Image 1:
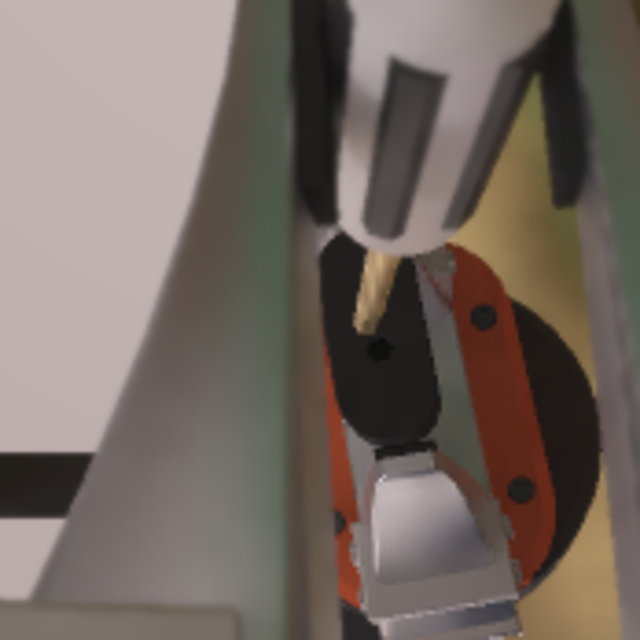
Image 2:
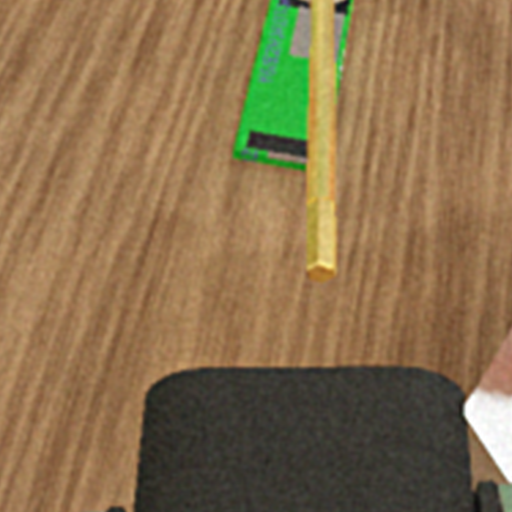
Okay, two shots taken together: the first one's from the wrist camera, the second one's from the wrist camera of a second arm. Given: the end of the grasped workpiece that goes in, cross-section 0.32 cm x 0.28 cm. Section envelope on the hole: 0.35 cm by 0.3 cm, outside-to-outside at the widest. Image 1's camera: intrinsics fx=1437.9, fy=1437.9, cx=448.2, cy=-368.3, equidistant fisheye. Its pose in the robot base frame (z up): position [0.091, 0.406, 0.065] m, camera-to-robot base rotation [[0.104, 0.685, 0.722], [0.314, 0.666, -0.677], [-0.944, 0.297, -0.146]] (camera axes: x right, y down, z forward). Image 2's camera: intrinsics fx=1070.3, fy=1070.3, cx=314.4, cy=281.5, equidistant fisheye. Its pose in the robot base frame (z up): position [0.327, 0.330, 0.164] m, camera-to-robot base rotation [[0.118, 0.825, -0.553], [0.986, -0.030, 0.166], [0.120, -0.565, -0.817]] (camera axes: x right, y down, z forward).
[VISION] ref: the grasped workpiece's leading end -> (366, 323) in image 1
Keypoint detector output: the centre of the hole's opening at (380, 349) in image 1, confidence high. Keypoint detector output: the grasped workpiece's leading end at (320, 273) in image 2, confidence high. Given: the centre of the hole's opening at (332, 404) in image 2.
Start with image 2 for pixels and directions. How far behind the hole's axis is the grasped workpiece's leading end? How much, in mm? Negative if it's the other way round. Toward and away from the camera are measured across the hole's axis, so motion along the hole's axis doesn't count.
-0.6
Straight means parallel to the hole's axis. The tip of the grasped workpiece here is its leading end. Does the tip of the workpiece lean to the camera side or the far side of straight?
It leans to the camera side, by 7°.
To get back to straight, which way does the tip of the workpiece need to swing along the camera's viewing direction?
Away from the camera
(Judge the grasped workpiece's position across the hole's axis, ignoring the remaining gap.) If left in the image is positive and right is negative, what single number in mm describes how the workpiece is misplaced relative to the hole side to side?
+1.2 mm
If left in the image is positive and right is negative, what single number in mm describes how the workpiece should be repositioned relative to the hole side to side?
-1.2 mm
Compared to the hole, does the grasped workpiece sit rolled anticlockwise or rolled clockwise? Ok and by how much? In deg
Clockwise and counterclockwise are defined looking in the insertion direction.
Unclear from this view: probably between 18° clockwise and 18° anticlockwise. I'd look again from closer, or from another side.
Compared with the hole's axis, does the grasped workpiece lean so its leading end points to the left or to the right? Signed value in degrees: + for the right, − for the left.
0
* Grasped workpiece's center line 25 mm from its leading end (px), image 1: (377, 281)
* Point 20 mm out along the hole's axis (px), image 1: (370, 325)
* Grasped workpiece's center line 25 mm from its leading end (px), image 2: (321, 123)
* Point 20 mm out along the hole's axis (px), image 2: (331, 240)
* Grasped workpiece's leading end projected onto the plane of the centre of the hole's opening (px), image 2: (319, 401)
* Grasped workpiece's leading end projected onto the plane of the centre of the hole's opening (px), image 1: (374, 342)
